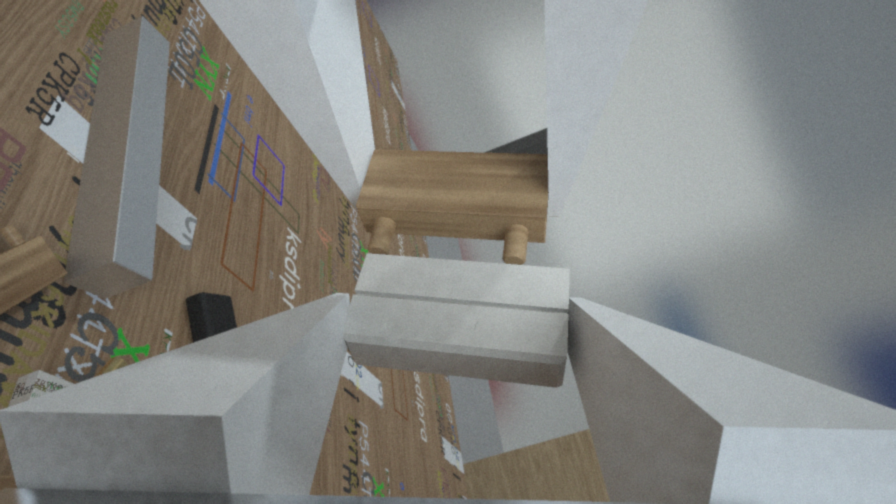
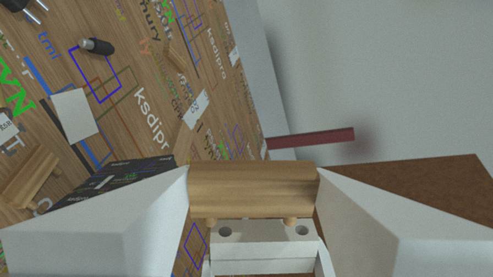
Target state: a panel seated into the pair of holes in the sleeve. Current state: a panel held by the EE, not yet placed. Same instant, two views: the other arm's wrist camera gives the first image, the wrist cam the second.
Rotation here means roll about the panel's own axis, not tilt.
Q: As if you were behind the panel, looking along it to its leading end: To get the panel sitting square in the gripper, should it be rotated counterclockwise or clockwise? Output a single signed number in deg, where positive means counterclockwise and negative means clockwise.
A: -3
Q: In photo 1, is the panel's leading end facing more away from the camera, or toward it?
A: Toward
